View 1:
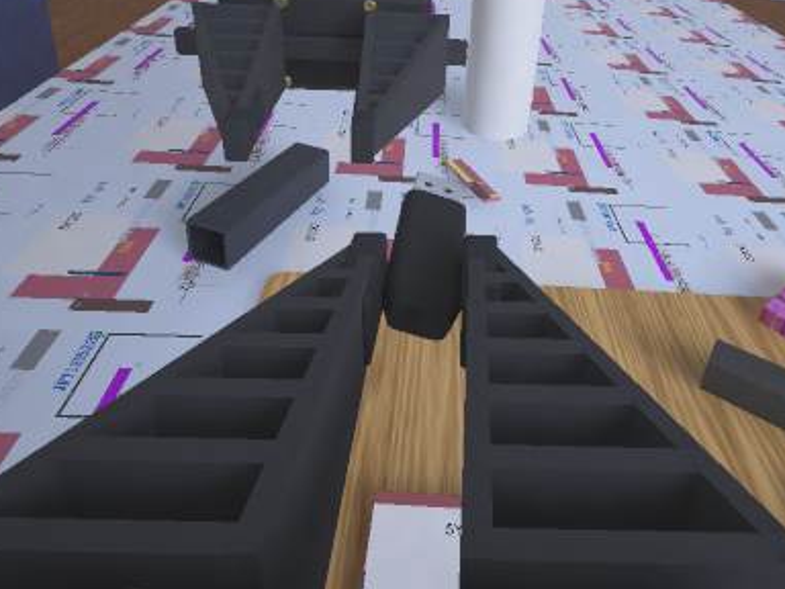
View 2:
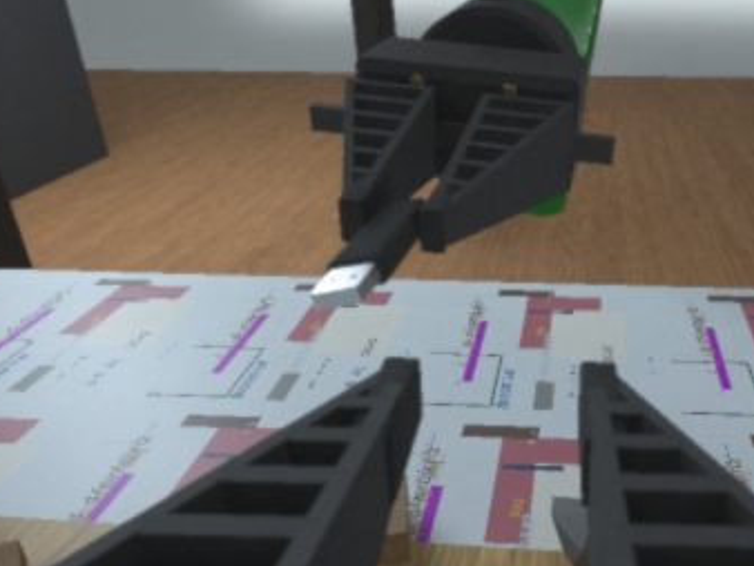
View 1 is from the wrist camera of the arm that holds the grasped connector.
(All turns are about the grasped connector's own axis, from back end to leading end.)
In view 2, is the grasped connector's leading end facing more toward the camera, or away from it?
Toward
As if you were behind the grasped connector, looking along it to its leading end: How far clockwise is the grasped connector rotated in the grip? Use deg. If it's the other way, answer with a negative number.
19
